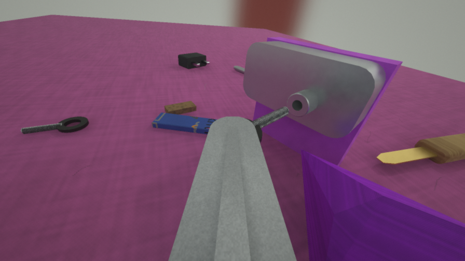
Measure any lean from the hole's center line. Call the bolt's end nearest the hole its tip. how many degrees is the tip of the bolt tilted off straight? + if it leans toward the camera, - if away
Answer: +8°
